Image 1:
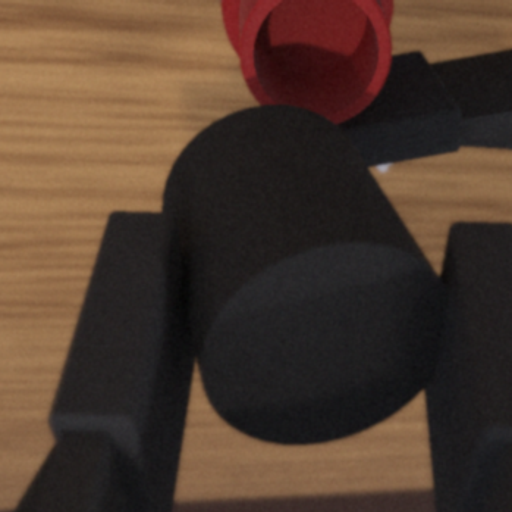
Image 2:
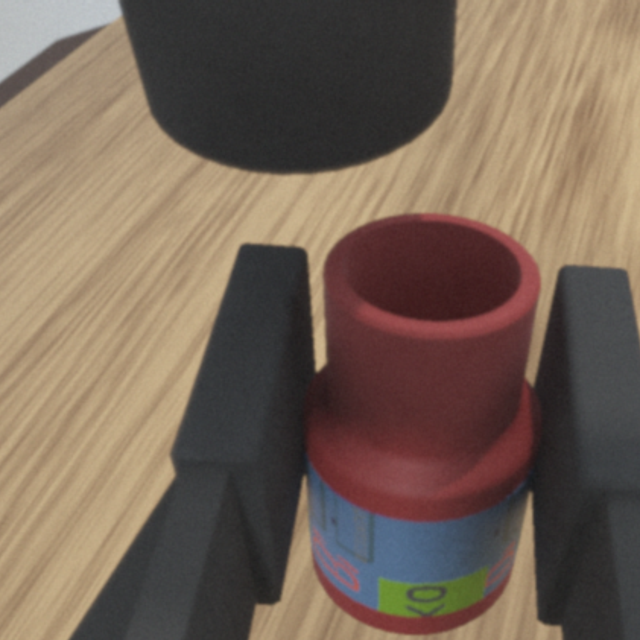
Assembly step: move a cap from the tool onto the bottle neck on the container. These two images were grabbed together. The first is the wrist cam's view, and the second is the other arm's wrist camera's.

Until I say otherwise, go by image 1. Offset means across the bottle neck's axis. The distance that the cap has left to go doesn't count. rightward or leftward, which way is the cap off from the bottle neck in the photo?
leftward

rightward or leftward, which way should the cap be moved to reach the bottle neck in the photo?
rightward

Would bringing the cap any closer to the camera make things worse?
No

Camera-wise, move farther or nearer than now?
Nearer
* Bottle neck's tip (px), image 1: (316, 56)
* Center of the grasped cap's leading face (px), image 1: (266, 203)
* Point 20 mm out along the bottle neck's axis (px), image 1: (328, 129)
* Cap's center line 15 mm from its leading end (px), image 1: (294, 271)
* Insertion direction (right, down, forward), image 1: [-0.06, -0.68, 0.73]
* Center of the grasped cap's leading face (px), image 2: (301, 79)
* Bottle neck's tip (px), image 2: (432, 266)
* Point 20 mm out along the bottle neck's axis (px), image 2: (448, 38)
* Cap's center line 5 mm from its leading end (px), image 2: (295, 24)
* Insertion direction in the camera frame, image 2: [-0.04, 0.74, 0.67]
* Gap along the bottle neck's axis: 12.8 mm
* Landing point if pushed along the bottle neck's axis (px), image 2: (307, 208)
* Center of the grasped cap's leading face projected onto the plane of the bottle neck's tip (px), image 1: (264, 154)

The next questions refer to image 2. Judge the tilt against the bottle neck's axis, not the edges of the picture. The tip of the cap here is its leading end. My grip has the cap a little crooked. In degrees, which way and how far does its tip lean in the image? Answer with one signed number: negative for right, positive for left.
-2°

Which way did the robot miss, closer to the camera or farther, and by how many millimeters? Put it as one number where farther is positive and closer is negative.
+9.8 mm

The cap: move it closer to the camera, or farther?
Closer
